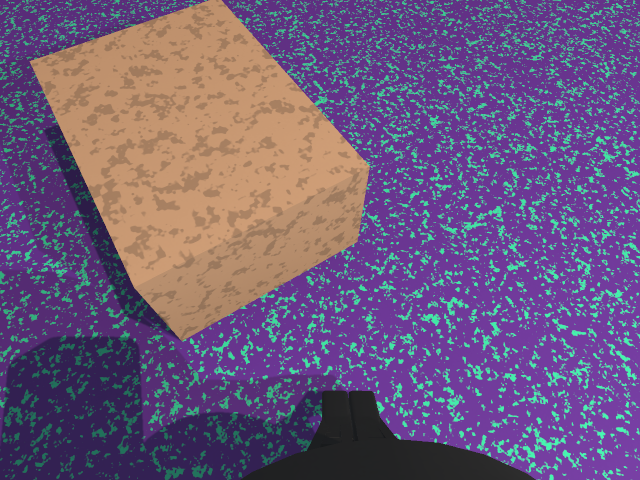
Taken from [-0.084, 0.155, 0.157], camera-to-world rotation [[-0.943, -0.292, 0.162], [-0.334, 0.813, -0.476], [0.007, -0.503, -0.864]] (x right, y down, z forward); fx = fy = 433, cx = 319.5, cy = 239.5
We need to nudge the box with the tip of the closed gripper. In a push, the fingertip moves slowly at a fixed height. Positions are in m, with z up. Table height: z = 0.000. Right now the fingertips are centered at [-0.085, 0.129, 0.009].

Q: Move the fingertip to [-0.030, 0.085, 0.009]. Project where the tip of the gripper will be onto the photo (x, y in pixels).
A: [248, 244]

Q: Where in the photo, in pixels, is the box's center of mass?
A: [201, 156]

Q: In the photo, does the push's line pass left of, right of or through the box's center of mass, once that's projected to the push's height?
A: Through it

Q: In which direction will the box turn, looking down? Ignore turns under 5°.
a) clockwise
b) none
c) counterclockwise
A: b
